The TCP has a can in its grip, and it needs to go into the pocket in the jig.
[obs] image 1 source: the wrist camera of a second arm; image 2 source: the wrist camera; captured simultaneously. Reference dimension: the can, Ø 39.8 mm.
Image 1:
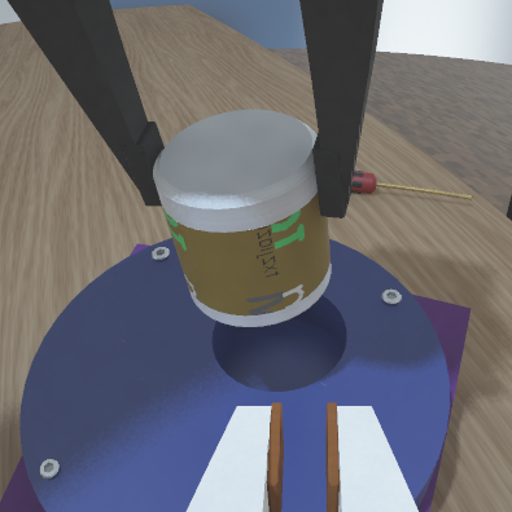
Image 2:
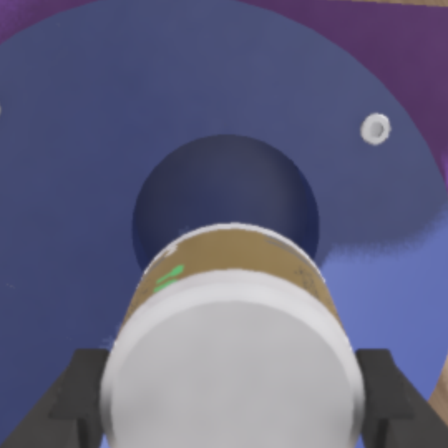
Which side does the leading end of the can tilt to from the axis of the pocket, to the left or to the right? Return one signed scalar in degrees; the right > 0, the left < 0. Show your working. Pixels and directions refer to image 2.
Leading end at (232, 320)
30 mm back along its center line: (232, 379)
If it were straight, that would be at (244, 381)
The difference has a component of 11.8 px to the left
At about 6.05 px/mm, that's 11.8 / 6.05 = 2.0 mm
Its rear end leans asin(2.0 / 30) = 4° that way, so its leading end points to the right
So: 4
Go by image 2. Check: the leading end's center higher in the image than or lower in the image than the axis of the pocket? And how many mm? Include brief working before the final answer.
Leading end at (232, 320), pocket at (226, 233)
Gap along the axis ≈ 38.0 mm
Pushed straight in, it lands at (222, 269)
Its miss has a component of 35.9 px toward the bottom of the picture
Scale that way ≈ 4.07 px/mm
Offset = 35.9 / 4.07 = 8.8 mm
So: 8.8 mm lower
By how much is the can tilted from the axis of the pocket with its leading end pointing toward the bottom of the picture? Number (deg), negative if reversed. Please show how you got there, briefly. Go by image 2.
Leading end at (232, 320)
30 mm back along its center line: (232, 379)
If it were straight, that would be at (244, 381)
The difference has a component of 2.5 px toward the top of the picture
At about 5.55 px/mm, that's 2.5 / 5.55 = 0.5 mm
Its rear end leans asin(0.5 / 30) = 1° that way, so its leading end points toward the bottom of the picture
So: 1
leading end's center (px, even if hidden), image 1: (260, 277)
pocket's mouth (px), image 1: (279, 334)
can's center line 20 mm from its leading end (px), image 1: (249, 224)
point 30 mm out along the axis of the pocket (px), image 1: (273, 274)
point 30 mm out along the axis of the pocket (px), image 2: (234, 267)
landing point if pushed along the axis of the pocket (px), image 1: (269, 355)
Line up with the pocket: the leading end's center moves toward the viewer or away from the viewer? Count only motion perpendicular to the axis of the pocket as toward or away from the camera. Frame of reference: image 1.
away
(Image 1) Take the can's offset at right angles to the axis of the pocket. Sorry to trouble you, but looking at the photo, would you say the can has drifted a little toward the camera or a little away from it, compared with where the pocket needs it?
toward
